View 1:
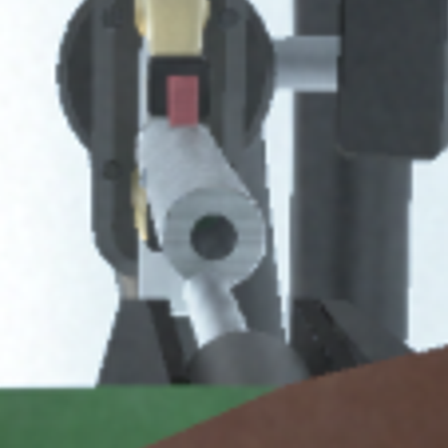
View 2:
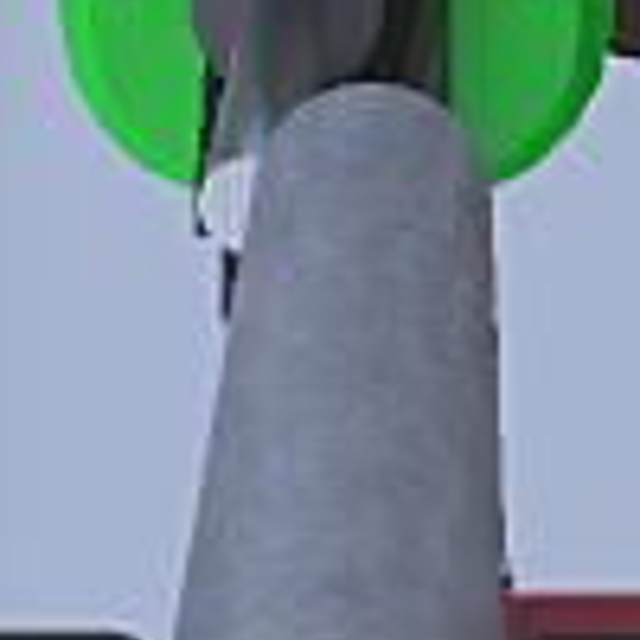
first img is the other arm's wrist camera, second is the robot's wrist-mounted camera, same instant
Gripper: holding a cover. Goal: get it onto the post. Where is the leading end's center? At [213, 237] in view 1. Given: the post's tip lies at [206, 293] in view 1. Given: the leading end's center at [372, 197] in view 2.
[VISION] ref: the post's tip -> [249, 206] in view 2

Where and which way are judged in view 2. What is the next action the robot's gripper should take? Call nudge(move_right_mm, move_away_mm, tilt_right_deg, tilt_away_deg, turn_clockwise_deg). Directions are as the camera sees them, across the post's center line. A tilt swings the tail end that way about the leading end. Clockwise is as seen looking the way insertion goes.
nudge(-6.7, 1.6, 0, 0, 0)
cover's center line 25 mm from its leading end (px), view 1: [197, 201]
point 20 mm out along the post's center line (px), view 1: [194, 258]
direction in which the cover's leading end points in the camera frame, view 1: [0.00, 0.17, -0.99]
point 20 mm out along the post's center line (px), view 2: [226, 333]
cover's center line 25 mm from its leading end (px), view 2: [361, 361]
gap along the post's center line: 1 mm
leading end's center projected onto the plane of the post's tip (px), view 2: [372, 193]
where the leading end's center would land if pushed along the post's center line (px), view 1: [214, 238]

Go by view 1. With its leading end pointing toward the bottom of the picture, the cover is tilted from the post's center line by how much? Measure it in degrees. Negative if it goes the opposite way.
0.0
